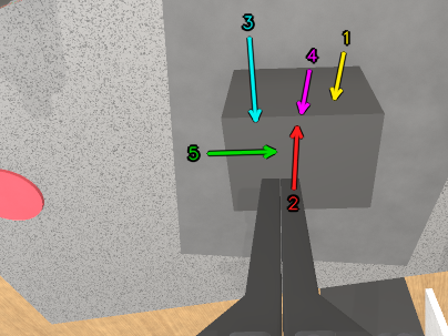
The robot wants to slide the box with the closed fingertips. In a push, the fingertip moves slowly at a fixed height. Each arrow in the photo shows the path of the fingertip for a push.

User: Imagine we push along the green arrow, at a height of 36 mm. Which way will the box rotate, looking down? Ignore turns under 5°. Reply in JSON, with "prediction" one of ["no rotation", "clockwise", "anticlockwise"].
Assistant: {"prediction": "anticlockwise"}
